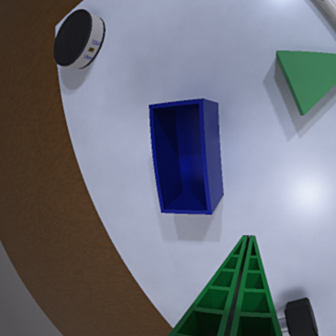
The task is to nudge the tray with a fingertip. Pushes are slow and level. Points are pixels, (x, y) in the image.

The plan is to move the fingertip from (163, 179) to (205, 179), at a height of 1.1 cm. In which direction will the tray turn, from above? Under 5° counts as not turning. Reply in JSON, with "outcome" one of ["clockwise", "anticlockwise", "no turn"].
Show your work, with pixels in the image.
In the image, it goes mostly right.
The center of mass is at (190, 154). Projected to the push's height, it's at (194, 152).
The push's line passes below the center of mass.
Pushing right, below the center of mass, turns it counterclockwise.
Answer: {"outcome": "anticlockwise"}
